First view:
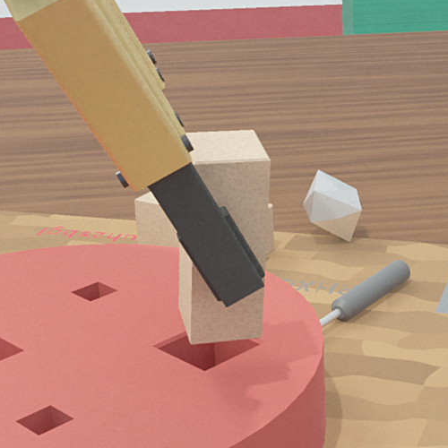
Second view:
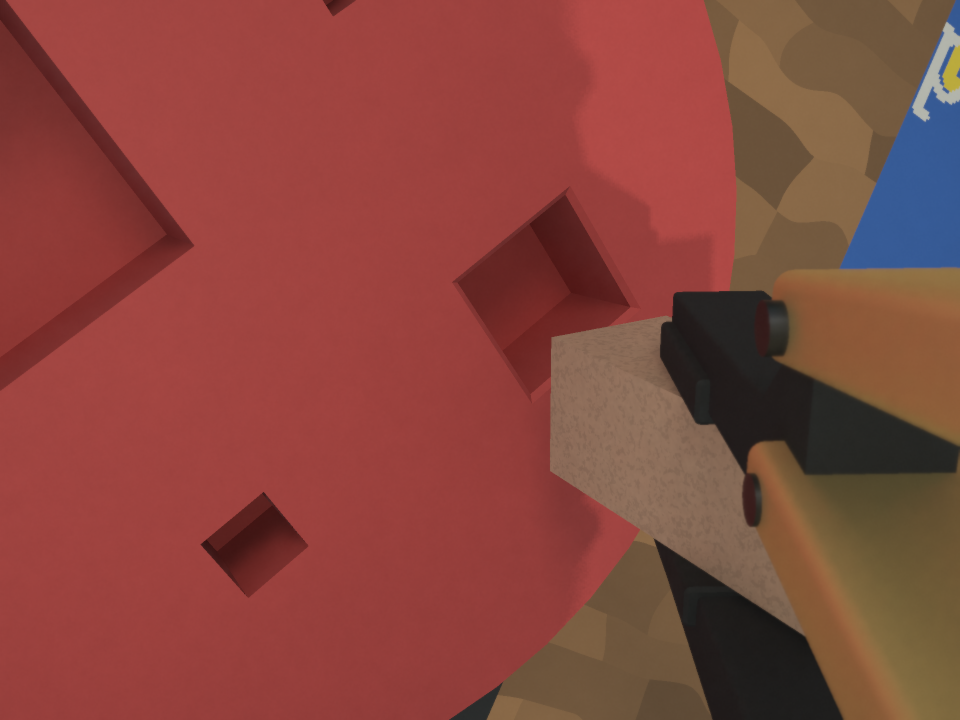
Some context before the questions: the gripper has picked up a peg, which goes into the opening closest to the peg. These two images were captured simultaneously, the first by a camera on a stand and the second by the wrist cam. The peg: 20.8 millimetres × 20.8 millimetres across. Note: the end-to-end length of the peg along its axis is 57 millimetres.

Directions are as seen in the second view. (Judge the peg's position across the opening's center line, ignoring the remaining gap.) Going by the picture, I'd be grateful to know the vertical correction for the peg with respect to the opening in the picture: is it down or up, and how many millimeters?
Up, 11.4 mm

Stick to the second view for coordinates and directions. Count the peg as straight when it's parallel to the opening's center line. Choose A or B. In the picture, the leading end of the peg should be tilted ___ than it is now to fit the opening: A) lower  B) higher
A

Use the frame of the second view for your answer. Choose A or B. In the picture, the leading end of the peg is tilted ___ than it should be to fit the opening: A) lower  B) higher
B

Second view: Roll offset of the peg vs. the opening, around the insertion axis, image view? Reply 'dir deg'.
cw 31

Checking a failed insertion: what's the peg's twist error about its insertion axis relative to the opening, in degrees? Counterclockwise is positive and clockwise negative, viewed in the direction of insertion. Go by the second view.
-31°

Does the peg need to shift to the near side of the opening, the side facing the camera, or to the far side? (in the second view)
near

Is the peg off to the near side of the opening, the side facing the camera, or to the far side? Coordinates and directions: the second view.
far

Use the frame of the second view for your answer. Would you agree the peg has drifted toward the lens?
No

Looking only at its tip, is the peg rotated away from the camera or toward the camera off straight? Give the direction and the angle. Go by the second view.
Toward the camera, 6°
